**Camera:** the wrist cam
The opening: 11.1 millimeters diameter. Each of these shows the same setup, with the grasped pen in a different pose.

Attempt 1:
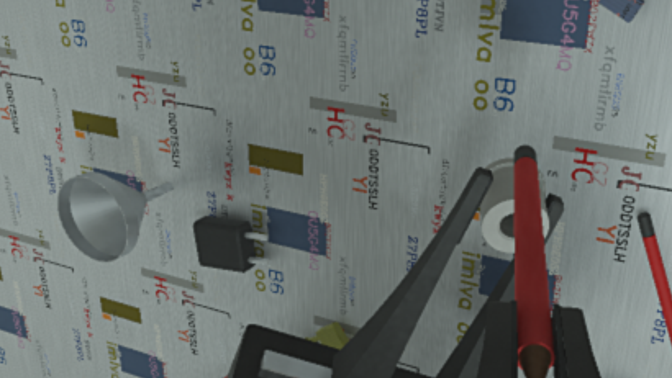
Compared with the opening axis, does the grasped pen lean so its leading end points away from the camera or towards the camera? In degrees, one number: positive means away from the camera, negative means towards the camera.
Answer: 12
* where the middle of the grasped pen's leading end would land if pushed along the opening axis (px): x=524, y=153

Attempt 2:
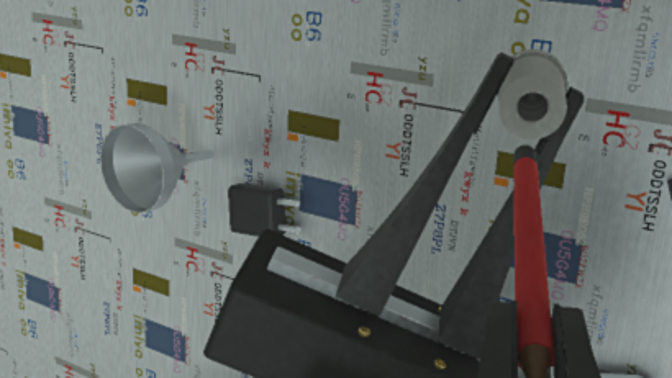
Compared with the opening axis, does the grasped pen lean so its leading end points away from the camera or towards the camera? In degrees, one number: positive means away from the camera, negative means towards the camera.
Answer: 5
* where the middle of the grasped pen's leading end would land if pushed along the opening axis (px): x=524, y=124

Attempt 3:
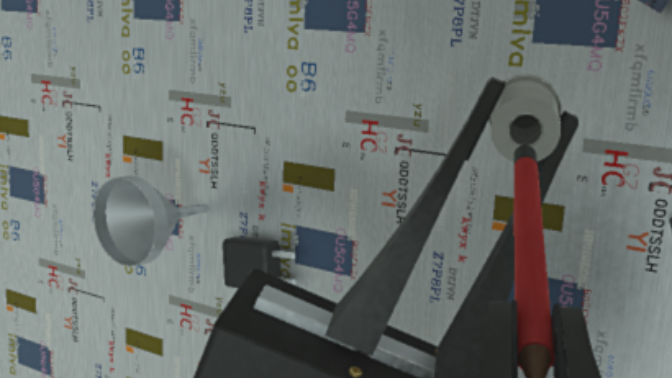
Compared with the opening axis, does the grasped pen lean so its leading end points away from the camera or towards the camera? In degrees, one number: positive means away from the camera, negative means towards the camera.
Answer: 0
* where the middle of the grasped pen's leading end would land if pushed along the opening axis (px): x=524, y=141
